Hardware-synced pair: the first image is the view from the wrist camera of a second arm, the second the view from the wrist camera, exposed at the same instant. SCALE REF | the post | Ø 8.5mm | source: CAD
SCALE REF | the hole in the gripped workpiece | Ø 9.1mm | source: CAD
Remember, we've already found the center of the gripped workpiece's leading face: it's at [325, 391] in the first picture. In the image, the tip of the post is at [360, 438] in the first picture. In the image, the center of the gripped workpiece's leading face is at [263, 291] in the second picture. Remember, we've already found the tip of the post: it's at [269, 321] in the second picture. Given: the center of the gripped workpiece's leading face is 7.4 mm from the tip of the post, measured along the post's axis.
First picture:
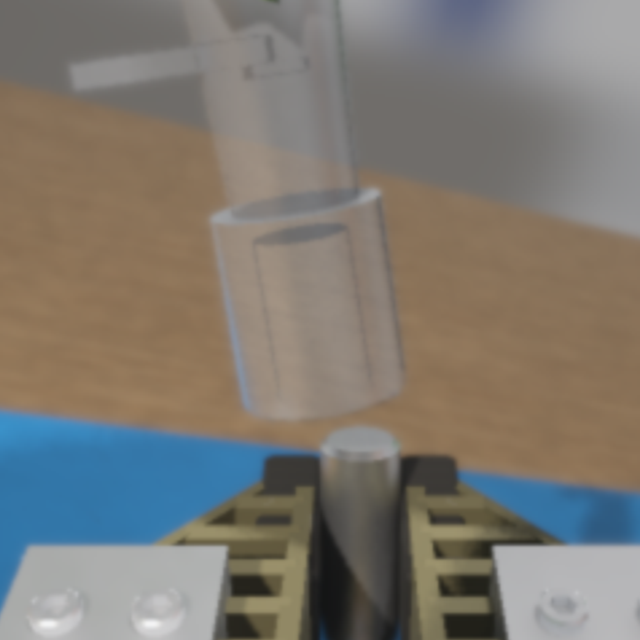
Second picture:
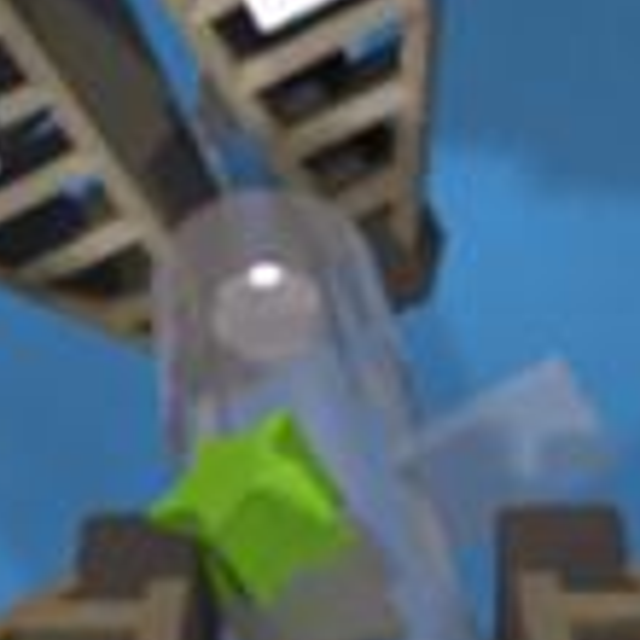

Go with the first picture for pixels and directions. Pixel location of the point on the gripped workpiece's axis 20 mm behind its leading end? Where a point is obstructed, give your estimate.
[292, 188]
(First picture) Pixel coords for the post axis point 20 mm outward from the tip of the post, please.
[360, 251]
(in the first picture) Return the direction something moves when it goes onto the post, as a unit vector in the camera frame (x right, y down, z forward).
[0.00, 0.97, 0.23]
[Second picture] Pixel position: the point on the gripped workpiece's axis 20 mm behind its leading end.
[296, 437]
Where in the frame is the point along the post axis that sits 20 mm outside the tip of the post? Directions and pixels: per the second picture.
[263, 481]
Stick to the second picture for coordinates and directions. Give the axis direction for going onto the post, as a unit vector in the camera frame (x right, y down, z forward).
[0.01, -0.47, 0.88]
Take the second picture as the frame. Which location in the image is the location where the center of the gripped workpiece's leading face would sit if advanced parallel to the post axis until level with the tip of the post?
[265, 238]
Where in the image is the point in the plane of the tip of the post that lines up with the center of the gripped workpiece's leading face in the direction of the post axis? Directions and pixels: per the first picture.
[326, 462]
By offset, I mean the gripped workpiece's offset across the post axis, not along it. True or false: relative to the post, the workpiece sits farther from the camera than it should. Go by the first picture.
False
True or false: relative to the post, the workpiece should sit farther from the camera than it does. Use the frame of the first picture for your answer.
True
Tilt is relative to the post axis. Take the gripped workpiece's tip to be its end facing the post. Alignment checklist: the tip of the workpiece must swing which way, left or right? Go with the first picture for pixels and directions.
left
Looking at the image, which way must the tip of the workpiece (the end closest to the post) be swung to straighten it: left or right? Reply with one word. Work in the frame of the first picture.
left
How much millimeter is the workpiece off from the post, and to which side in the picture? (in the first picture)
3 mm to the left
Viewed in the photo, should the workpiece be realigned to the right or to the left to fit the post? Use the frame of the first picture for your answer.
Right
